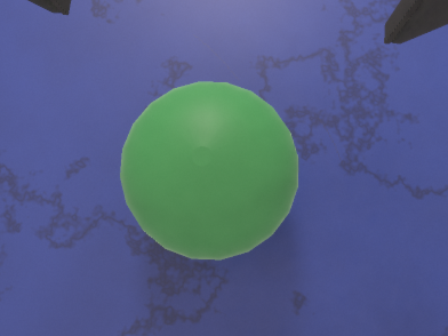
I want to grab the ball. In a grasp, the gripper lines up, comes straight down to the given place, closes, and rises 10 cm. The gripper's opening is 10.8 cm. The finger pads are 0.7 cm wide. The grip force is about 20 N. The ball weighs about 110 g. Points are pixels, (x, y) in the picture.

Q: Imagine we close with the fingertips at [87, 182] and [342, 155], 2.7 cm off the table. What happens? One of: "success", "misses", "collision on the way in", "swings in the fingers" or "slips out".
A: success
